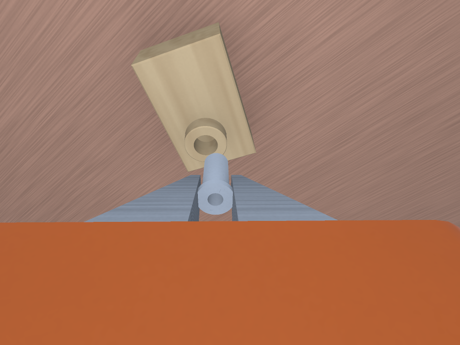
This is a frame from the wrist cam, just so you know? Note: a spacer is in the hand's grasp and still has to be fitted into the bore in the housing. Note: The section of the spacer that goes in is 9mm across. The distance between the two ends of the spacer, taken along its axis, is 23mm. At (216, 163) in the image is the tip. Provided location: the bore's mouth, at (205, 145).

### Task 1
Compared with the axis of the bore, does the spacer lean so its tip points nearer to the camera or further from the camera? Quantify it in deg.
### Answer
Further, 7.8°

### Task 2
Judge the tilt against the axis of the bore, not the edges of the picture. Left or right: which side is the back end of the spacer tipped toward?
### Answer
Left

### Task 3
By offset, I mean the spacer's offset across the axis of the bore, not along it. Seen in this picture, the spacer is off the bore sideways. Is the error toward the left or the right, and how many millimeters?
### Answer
Toward the right, 4.1 mm

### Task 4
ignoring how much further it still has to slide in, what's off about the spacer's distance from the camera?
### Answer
it's too close
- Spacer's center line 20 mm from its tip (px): (215, 194)
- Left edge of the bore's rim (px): (193, 145)
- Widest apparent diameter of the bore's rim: 24 px
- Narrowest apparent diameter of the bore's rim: 20 px
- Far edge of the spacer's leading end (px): (216, 173)
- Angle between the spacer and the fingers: 0.0°
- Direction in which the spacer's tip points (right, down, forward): [-0.03, -0.52, 0.85]
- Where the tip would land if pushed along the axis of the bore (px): (215, 141)
